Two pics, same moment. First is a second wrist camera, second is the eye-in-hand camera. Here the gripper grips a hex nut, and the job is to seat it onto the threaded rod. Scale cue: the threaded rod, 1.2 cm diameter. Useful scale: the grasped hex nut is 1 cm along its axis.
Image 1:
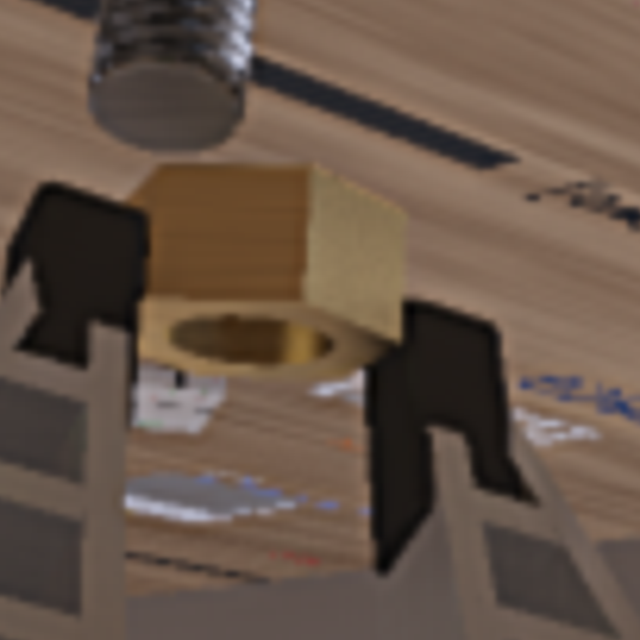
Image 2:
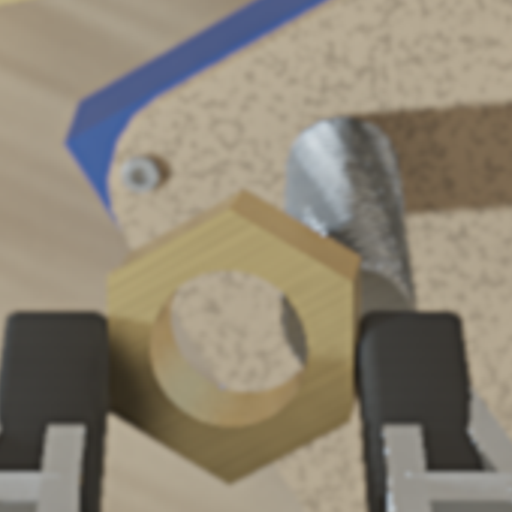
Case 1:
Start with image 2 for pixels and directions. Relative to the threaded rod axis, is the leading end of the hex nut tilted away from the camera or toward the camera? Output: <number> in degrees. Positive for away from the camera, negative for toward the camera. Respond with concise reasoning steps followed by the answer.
Leading end at (245, 319)
10 mm back along its center line: (229, 348)
If it were straight, that would be at (241, 372)
The difference has a component of 22.6 px toward the camera
At about 11.57 px/mm, that's 22.6 / 11.57 = 2.0 mm
Its rear end leans asin(2.0 / 10) = 12° that way, so its leading end points away from the camera
So: 12

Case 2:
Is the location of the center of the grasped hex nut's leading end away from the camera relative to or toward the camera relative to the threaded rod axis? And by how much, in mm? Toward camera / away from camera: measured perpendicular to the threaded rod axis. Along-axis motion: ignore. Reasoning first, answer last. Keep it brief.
Image 2: leading end at (245, 319), threaded rod at (349, 325)
Image 1: leading end at (258, 209), threaded rod at (164, 113)
Let g be the gap along the axis, d the offset away from image 2's camera, and s the offset to the right in image 2
s ≈ -8.8 mm
In image 2 it looks -0.9 mm out along the axis: 0.42 g + 0.91 d + 0.06 s = -0.9
In image 1 it looks 6.1 mm out along the axis: 0.82 g - 0.55 d - 0.16 s = 6.1
Solving: g = 4.2 mm, d = -2.3 mm
So: Toward, 2.3 mm

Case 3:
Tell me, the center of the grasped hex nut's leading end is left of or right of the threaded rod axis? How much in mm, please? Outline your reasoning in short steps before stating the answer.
Leading end at (245, 319), threaded rod at (349, 325)
Gap along the axis ≈ 4.2 mm
Pushed straight on, it lands at (246, 298)
Its miss has a component of 103.2 px left
Scale that way ≈ 11.71 px/mm
Offset = 103.2 / 11.71 = 8.8 mm
So: Left, 8.8 mm

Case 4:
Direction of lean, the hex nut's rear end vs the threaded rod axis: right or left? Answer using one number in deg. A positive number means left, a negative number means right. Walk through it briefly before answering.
Leading end at (245, 319)
10 mm back along its center line: (229, 348)
If it were straight, that would be at (241, 372)
The difference has a component of 12.3 px left
At about 12.76 px/mm, that's 12.3 / 12.76 = 1.0 mm
Its rear end leans asin(1.0 / 10) = 6° that way, so its leading end points right
So: 6
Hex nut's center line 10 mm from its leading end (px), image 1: (248, 338)
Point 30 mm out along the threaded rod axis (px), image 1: (114, 487)
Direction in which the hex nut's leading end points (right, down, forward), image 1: [0.07, -0.91, 0.41]
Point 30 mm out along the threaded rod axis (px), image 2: (358, 503)
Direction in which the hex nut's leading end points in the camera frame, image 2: [0.13, -0.13, 0.98]
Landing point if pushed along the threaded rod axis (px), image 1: (262, 161)

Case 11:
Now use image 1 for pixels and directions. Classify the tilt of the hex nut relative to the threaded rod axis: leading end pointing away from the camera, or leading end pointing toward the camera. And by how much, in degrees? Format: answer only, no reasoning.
Toward, 12°
